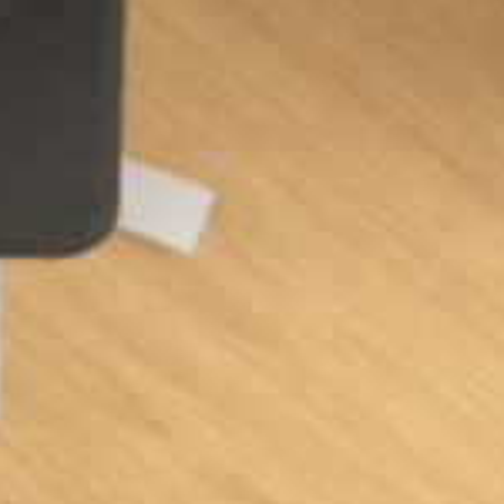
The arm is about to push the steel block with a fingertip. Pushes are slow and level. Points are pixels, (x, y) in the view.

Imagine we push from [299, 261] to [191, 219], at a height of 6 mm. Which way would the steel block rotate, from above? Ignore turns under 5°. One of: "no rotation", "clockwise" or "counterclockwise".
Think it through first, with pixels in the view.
In the view, it goes mostly left.
The center of mass is at [148, 202].
The push's line passes through the center of mass.
Pushing left, through the center of mass, slides it with almost no turn.
Answer: no rotation
